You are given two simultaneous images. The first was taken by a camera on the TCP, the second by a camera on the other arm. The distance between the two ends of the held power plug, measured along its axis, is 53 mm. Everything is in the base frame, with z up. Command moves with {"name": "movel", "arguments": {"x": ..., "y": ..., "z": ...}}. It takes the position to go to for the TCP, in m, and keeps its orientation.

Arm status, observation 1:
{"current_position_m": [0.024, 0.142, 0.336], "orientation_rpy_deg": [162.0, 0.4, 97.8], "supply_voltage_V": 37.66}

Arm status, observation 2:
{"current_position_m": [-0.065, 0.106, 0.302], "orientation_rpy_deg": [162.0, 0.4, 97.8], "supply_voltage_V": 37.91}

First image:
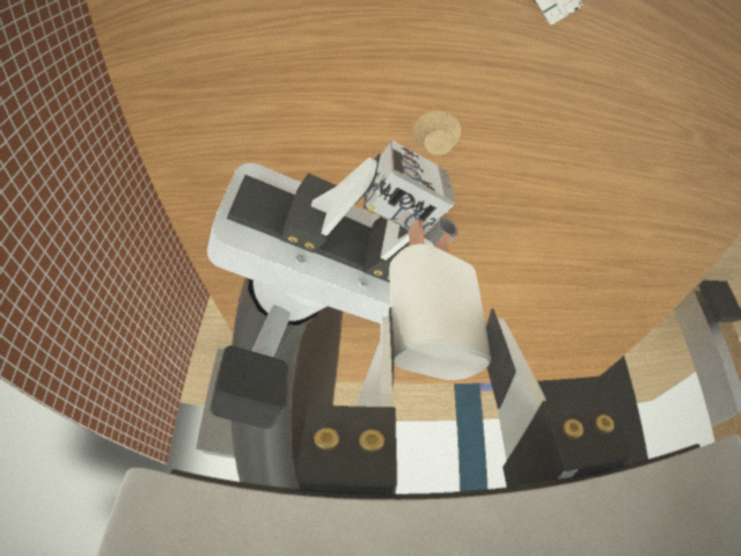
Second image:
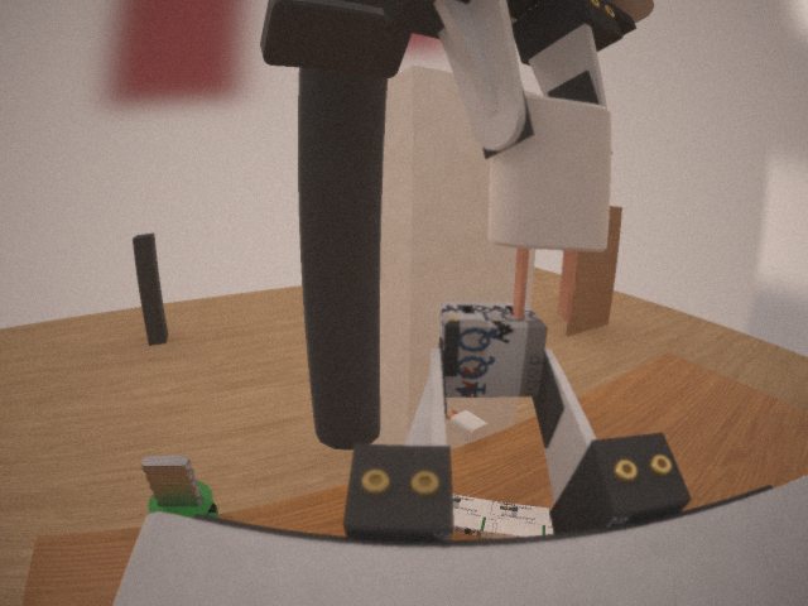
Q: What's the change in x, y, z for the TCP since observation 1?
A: [-0.089, -0.036, -0.034]
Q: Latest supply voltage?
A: 37.91 V
